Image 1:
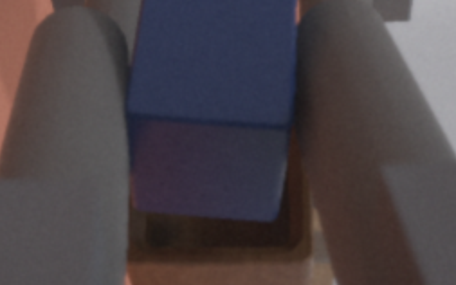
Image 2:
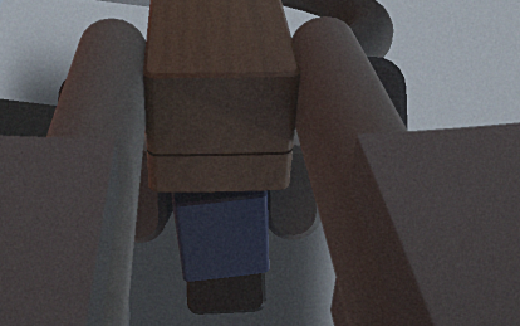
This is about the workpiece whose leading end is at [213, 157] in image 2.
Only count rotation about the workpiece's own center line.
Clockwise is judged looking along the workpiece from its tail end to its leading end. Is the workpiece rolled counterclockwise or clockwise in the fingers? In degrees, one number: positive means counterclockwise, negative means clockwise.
-8

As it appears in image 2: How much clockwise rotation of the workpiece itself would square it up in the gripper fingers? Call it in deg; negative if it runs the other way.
8

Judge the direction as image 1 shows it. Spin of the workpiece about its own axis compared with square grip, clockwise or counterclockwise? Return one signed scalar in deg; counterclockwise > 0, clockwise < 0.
-8

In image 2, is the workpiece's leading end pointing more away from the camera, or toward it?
toward
